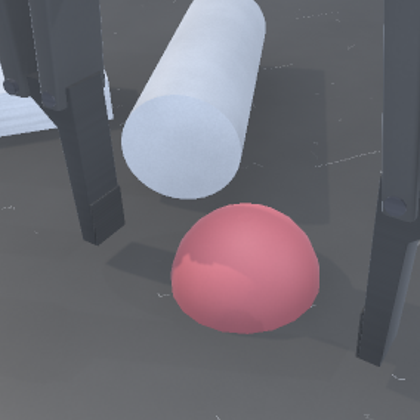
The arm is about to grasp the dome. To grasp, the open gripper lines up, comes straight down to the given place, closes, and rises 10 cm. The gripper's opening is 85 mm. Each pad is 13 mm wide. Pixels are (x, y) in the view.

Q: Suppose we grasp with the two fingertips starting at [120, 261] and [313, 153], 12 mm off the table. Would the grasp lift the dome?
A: No.
